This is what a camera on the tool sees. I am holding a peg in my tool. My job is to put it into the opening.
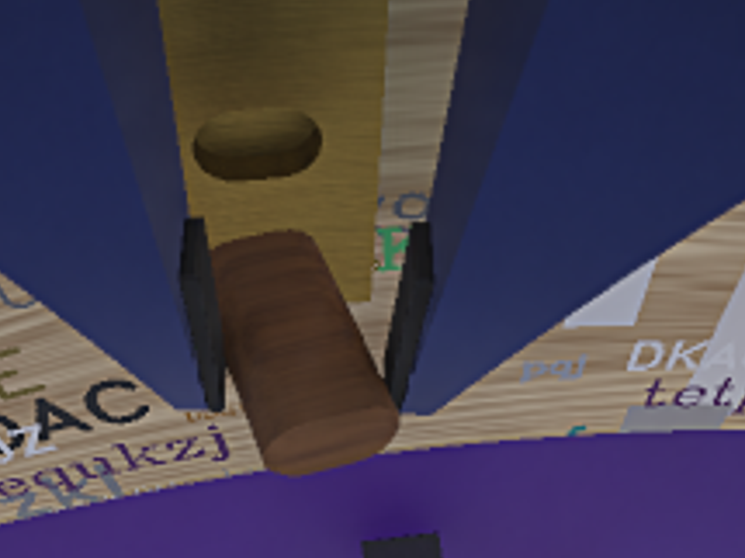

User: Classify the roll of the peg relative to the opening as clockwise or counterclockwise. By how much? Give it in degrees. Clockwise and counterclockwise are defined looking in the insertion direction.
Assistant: clockwise, 2°
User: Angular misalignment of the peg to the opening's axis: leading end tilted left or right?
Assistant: left
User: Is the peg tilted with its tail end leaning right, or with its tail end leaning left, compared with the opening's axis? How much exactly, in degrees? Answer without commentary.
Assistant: right, 12°
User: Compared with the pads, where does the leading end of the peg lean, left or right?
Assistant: left
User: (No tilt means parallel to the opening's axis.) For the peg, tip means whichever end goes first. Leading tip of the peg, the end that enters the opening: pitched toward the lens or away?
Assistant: Toward the lens
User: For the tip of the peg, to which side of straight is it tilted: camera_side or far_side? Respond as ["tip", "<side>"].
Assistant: ["tip", "camera_side"]
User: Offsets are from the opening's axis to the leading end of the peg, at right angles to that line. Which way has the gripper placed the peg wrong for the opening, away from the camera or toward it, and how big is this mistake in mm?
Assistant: Away from the camera, 2.5 mm.
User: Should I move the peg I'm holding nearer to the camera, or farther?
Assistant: I should move it nearer.
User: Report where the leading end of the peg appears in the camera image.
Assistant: (253, 258)
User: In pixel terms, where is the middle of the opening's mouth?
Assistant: (257, 145)
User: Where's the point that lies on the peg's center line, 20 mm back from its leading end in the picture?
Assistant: (299, 363)
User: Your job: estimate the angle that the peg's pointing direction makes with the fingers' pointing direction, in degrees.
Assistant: 84°
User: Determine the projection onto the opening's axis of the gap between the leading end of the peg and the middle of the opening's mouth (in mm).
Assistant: 26.8 mm
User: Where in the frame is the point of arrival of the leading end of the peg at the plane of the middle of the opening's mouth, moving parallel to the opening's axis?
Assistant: (241, 159)
